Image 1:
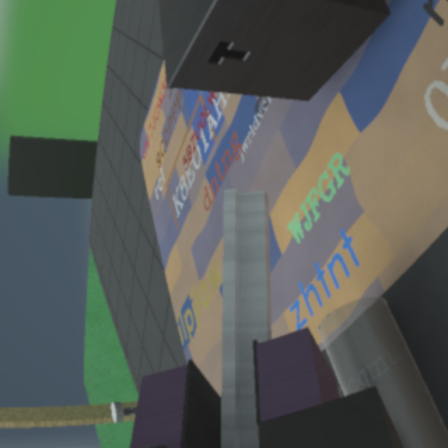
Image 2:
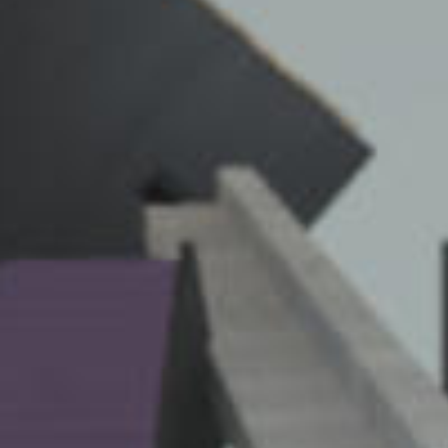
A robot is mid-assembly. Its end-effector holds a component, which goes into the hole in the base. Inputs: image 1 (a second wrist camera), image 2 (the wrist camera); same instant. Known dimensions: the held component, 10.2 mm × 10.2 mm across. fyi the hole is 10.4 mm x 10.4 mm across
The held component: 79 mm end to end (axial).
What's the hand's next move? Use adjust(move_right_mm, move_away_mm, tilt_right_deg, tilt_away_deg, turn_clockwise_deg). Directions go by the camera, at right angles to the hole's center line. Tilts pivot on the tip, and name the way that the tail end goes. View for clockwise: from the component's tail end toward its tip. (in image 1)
adjust(2.2, -4.3, 9, 4, 42)
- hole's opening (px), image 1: (230, 54)
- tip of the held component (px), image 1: (248, 195)
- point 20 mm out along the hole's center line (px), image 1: (241, 111)
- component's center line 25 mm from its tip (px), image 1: (248, 286)
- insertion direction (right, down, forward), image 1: [-0.16, -0.86, 0.49]
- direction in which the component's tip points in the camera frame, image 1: [0.00, -0.85, 0.53]
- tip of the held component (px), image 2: (199, 222)
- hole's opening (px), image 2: (181, 211)
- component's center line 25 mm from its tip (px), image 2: (236, 287)
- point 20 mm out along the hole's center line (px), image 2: (175, 231)
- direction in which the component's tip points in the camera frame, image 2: [-0.26, -0.31, 0.91]
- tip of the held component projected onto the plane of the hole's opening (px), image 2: (206, 180)
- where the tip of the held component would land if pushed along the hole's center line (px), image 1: (224, 64)
